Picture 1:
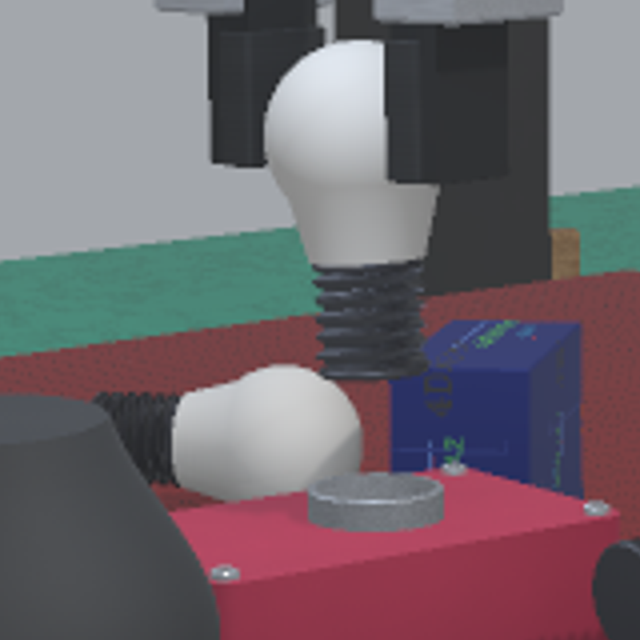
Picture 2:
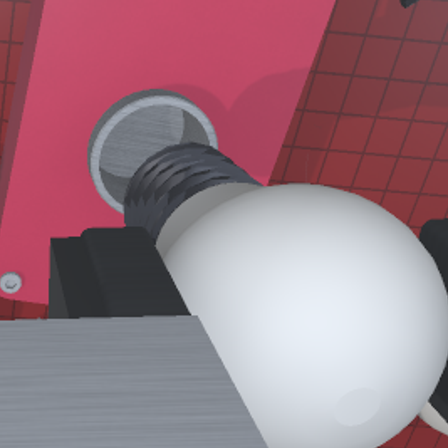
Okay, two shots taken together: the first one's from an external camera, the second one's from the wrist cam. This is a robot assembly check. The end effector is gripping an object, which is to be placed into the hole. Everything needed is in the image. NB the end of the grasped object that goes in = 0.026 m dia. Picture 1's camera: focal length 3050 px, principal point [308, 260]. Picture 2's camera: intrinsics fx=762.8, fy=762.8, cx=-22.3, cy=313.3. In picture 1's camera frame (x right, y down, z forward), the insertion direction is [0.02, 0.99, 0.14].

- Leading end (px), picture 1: [374, 374]
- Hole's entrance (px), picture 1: [375, 487]
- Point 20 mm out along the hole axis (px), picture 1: [374, 399]
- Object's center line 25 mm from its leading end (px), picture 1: [367, 263]
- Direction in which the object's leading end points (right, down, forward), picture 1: [0.06, 0.99, 0.10]
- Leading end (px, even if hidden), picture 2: [180, 199]
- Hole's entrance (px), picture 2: [154, 160]
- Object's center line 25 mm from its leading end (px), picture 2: [221, 247]
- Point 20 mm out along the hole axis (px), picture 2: [174, 189]
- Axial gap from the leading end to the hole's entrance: 25.8 mm
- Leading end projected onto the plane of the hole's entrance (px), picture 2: [154, 160]
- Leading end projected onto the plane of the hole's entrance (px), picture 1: [375, 486]
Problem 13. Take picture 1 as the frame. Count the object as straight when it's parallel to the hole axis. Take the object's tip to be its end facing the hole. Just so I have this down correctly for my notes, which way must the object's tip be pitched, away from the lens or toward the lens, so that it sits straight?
Away
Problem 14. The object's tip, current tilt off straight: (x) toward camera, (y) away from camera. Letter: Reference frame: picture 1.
x
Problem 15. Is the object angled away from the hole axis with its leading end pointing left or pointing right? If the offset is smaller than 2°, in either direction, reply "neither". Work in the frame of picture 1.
Right
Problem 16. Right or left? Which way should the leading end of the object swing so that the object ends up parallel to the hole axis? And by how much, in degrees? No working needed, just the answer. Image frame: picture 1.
3° left
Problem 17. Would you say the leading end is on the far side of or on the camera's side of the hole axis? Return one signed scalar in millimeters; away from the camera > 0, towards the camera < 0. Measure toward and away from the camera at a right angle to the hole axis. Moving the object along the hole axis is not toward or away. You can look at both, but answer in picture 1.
0.1
